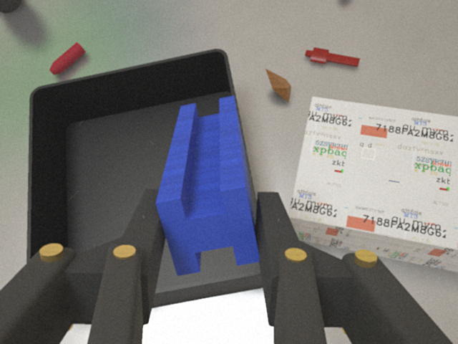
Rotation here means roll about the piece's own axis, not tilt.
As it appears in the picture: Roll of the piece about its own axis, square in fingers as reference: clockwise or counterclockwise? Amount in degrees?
counterclockwise, 13°

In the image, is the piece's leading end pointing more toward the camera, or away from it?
away
